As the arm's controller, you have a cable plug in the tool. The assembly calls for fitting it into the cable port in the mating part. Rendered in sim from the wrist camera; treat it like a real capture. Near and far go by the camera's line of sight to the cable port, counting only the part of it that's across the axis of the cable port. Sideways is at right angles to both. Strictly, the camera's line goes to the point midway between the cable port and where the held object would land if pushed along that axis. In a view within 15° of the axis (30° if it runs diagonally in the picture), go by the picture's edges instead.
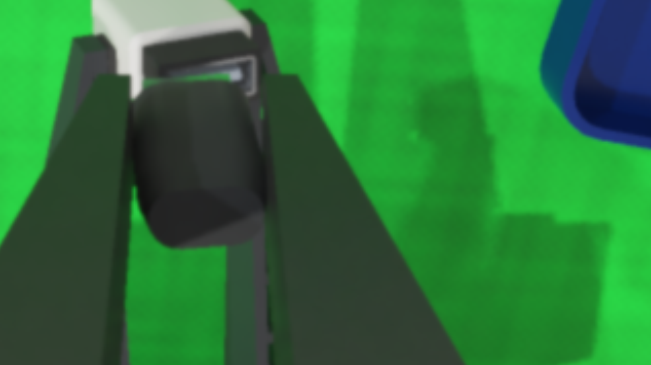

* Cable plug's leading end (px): (186, 90)
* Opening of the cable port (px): (210, 82)
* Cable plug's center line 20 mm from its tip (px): (197, 162)
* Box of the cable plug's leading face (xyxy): [141, 72, 230, 109]
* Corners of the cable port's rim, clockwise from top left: (167, 73), (252, 58), (252, 91), (168, 106)
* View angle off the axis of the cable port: 32°
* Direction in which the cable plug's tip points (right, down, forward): [-0.08, -0.47, 0.88]
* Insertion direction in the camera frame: [-0.34, -0.44, 0.83]
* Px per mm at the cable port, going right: 7.3
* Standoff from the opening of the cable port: 1.7 mm
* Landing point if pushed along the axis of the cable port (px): (181, 85)
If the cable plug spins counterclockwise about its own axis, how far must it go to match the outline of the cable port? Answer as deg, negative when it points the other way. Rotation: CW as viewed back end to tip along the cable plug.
-1
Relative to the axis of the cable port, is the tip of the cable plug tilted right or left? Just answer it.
Right
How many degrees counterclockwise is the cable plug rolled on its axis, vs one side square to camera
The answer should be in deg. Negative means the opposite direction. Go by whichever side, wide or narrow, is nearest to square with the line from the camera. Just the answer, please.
-5
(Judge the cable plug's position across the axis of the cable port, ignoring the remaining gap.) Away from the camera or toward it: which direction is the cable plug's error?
Toward the camera.
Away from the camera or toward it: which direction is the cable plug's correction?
Away from the camera.
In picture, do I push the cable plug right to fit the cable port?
Yes
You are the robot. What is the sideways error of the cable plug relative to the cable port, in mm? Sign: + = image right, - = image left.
-3.3 mm
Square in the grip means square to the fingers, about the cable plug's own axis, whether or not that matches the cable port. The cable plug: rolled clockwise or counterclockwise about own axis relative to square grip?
Counterclockwise
